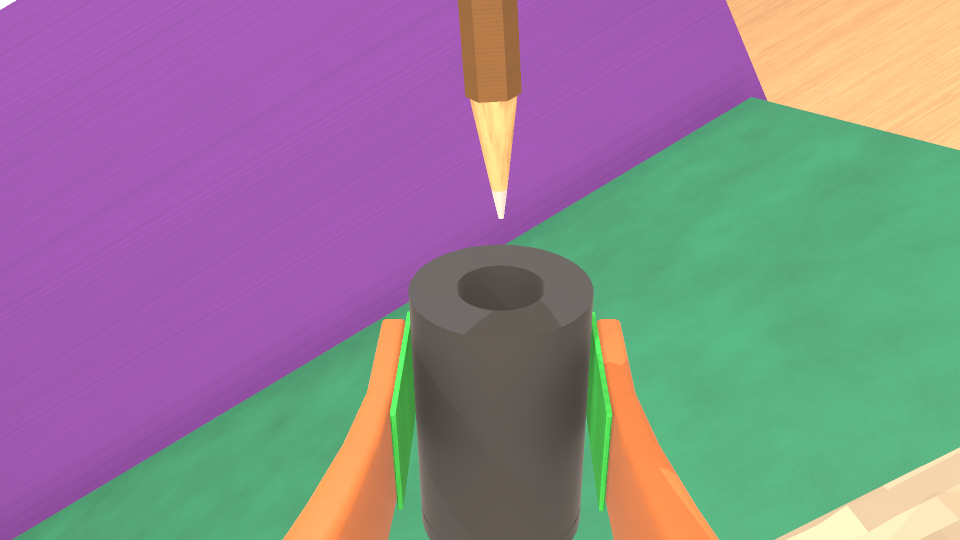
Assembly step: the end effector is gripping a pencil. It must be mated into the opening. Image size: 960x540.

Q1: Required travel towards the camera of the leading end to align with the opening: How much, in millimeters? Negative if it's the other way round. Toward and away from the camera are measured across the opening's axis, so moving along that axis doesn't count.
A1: 2

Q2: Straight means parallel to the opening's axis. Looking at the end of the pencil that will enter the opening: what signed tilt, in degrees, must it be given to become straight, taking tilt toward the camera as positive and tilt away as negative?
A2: -2°

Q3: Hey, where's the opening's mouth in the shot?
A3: [500, 287]

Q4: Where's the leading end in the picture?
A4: [501, 217]

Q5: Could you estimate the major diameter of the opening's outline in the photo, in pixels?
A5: 89 px

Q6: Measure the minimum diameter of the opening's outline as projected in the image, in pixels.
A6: 45 px

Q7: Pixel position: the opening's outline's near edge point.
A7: [500, 310]

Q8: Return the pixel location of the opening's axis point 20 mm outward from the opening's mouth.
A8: [500, 152]

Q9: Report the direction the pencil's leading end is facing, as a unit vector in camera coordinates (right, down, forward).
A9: [0.07, 0.88, 0.46]

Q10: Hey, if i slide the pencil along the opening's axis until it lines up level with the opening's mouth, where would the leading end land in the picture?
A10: [501, 279]

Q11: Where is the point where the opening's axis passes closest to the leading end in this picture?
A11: [500, 224]
